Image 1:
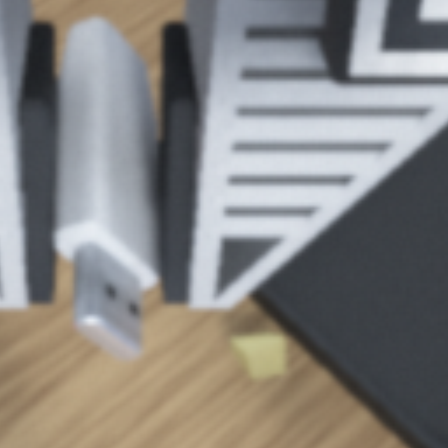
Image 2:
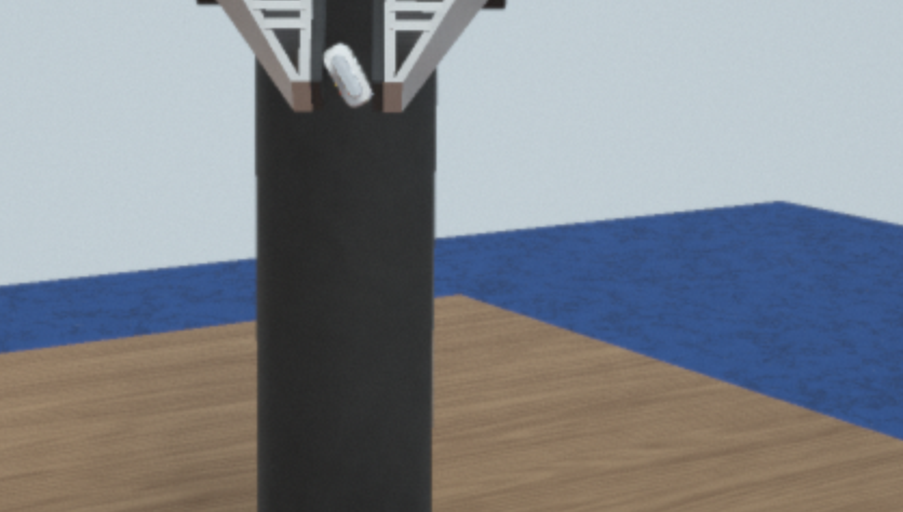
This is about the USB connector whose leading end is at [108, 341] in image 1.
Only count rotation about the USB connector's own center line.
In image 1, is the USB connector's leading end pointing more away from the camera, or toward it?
Toward
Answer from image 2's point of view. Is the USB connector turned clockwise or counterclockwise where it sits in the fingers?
Counterclockwise
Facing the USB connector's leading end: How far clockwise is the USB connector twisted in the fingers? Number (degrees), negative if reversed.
-30.5
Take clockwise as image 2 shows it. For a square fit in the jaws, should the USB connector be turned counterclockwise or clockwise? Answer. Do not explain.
Clockwise
